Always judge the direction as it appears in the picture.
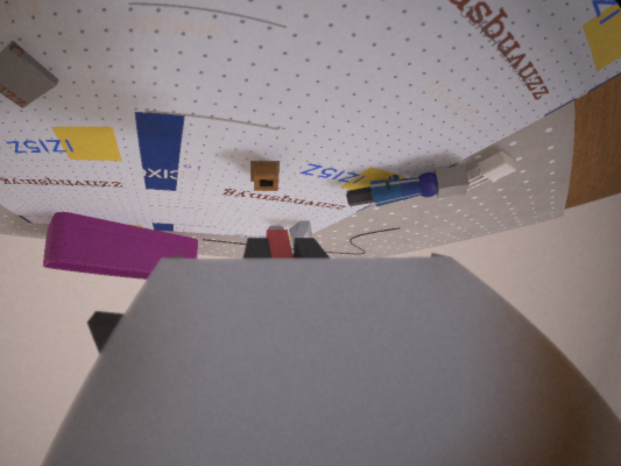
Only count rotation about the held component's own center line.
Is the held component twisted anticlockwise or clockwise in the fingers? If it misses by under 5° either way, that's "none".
none
